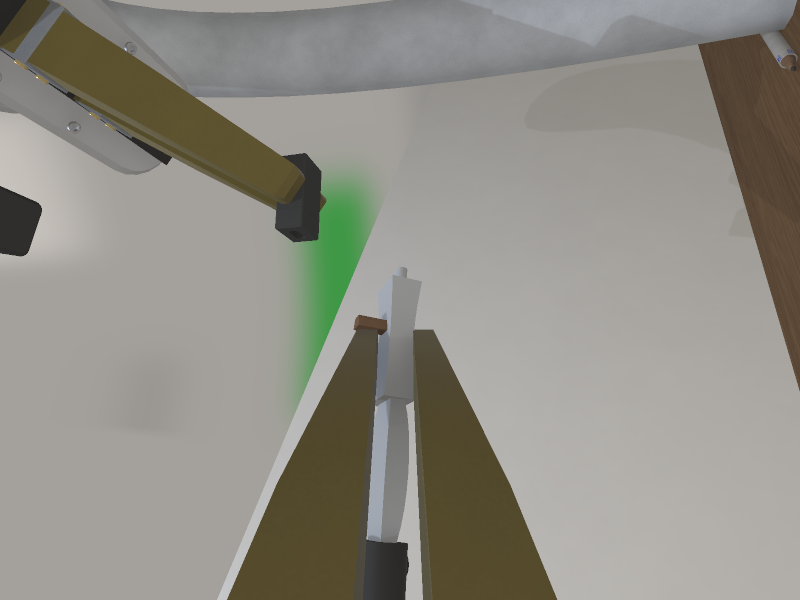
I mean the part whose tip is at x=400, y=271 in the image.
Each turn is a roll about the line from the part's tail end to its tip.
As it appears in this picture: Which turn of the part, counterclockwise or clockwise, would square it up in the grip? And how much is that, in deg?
counterclockwise, 20.0°
